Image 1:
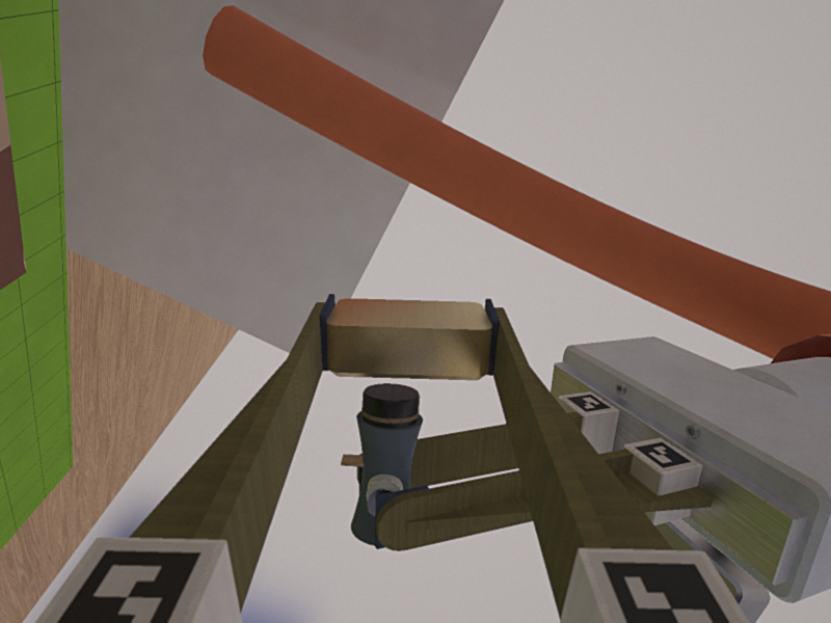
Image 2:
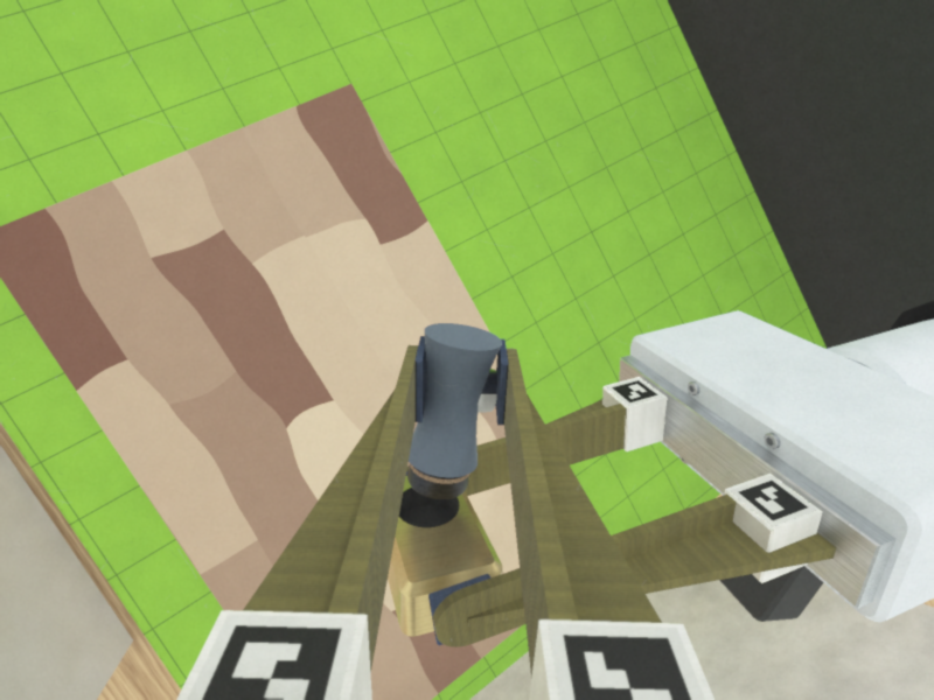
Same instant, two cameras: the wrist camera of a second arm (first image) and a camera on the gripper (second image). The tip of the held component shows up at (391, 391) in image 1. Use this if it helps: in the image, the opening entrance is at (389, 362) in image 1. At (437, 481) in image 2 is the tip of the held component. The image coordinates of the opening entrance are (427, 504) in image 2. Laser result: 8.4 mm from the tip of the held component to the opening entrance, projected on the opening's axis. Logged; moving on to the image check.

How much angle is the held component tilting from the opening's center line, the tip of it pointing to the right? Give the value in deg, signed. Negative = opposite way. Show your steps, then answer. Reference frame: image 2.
Tip at (437, 481)
30 mm back along its center line: (454, 386)
If it were straight, that would be at (438, 389)
The difference has a component of 15.8 px to the right
At about 3.77 px/mm, that's 15.8 / 3.77 = 4.2 mm
Its tail end leans asin(4.2 / 30) = 8° that way, so its tip points to the left
Final answer: -8

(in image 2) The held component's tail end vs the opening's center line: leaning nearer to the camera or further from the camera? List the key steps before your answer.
If it were straight, the held component would be seen about 52° from end-on
It's seen about 57° from end-on
Its tail end leans 57 - 52 = 5° further from the camera, so its tip points nearer to the camera
Final answer: further

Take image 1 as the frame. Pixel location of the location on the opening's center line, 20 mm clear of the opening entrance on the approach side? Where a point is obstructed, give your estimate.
(388, 420)

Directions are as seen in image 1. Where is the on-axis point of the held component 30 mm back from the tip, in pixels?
(385, 483)

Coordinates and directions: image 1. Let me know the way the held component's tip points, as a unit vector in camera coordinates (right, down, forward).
[0.07, -0.99, -0.14]

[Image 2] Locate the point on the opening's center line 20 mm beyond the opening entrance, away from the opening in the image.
(427, 447)

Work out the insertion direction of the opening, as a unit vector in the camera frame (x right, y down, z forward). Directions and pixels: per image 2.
[-0.03, 0.91, 0.41]

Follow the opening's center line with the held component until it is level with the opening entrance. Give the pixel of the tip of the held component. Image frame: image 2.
(437, 504)

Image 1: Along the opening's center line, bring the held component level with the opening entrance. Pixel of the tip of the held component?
(392, 366)
